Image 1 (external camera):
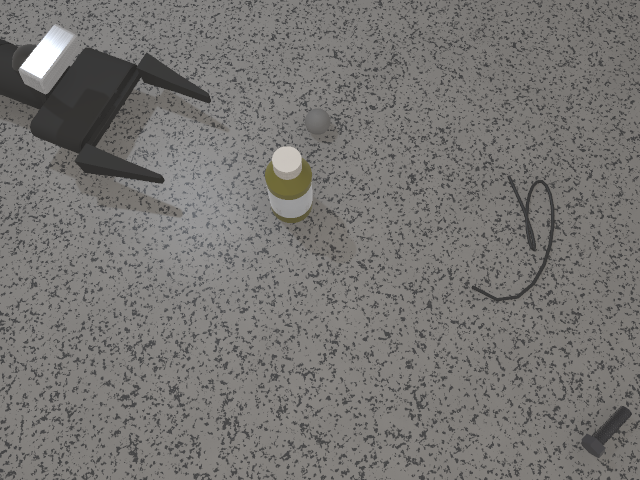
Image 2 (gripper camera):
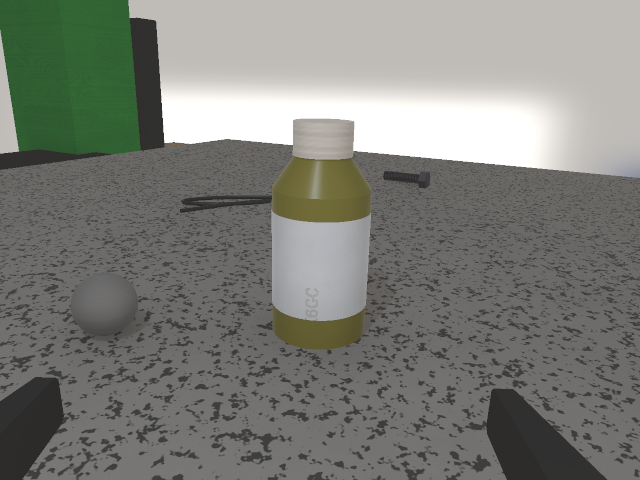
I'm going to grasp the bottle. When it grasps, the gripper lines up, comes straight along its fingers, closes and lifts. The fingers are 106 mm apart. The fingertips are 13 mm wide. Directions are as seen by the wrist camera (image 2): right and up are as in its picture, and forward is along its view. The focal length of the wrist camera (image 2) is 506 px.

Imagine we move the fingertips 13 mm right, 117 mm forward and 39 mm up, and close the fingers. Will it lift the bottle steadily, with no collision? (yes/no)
yes
